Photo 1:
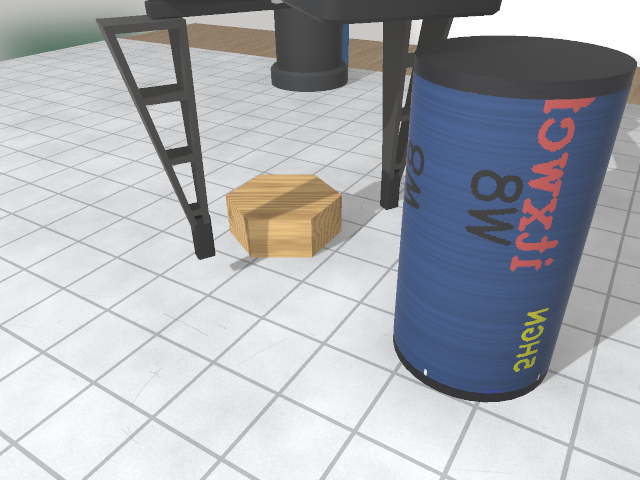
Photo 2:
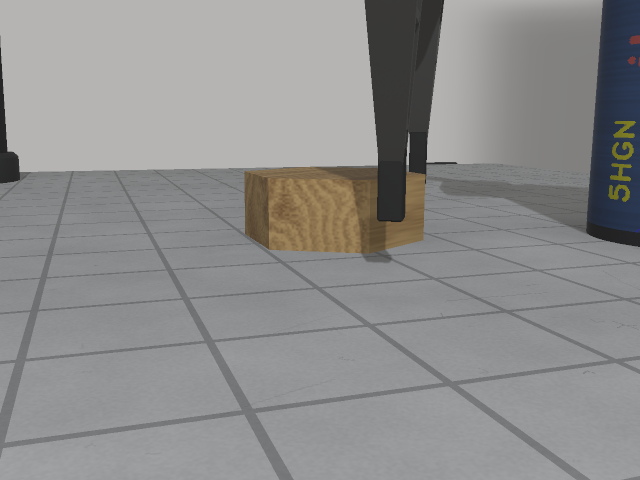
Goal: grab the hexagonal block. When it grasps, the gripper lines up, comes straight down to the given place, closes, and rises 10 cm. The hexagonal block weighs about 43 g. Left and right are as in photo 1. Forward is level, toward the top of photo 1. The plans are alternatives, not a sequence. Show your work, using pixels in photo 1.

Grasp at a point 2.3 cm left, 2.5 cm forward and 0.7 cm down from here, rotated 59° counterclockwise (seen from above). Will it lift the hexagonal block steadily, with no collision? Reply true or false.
Open fingertips: [251, 265] and [278, 181]
Their height above the table: 0.9 cm
Way in: clear.
The fingers overlap it by 1.5 cm from their tips.
Width at the pads: 5.8 cm
Once gripped, the pads press on it head-on.
Weight: about 43 g
Center of mass: [284, 213], 1.1 cm horizontally from the middle of where it's gripped
The pads can hold that.
Answer: true

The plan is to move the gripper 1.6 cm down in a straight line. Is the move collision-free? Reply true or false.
Path of the gripper's tip: [304, 228] to [305, 254]
Height above the table: 1.5 cm to -0.1 cm
After 1.0 cm, the body of the gripper hits the can at [487, 48].
Answer: false

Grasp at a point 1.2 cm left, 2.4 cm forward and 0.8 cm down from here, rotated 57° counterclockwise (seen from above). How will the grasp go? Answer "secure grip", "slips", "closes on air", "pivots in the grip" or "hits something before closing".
Open fingertips: [270, 268] and [297, 184]
Their height above the table: 0.8 cm
Way in: clear.
The fingers overlap it by 1.7 cm from their tips.
Width at the pads: 5.8 cm
Once gripped, the pads press on it about 5° from head-on.
Weight: about 43 g
Center of mass: [284, 213], 0.0 cm horizontally from the middle of where it's gripped
The pads can hold that.
Answer: secure grip

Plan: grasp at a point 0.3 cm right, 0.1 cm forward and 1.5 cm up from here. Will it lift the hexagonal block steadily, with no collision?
Open fingertips: [218, 226] and [389, 184]
Their height above the table: 3.0 cm
Way in: clear.
Between the pads: nothing. They close 0.6 cm short of it.
Answer: No.

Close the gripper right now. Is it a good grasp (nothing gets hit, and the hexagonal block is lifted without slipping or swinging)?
Open fingertips: [214, 252] and [382, 208]
Their height above the table: 1.5 cm
Way in: clear.
The fingers overlap it by 0.9 cm from their tips.
They meet a corner or a slope.
That's too steep for friction to hold.
Answer: No

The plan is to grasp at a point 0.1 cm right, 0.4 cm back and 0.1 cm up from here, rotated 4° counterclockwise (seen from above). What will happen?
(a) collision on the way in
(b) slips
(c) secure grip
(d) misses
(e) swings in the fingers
Open fingertips: [216, 258] and [381, 207]
Their height above the table: 1.7 cm
Way in: clear.
The fingers overlap it by 0.8 cm from their tips.
They meet a corner or a slope.
That's too steep for friction to hold.
Answer: b

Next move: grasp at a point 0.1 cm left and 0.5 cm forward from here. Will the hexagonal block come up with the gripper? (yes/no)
Open fingertips: [213, 248] and [379, 205]
Their height above the table: 1.5 cm
Way in: clear.
The fingers overlap it by 0.9 cm from their tips.
They meet a corner or a slope.
That's too steep for friction to hold.
Answer: no
